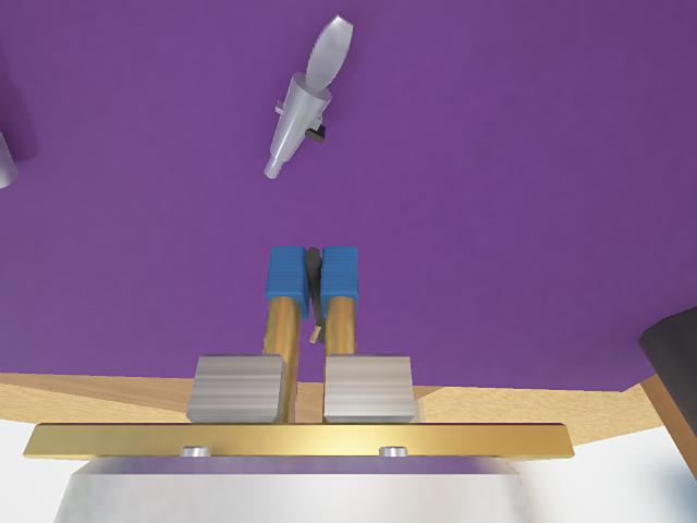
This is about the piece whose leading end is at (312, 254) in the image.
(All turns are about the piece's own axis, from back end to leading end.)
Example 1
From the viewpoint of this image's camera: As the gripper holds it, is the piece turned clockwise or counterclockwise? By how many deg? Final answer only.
Clockwise, 20 degrees
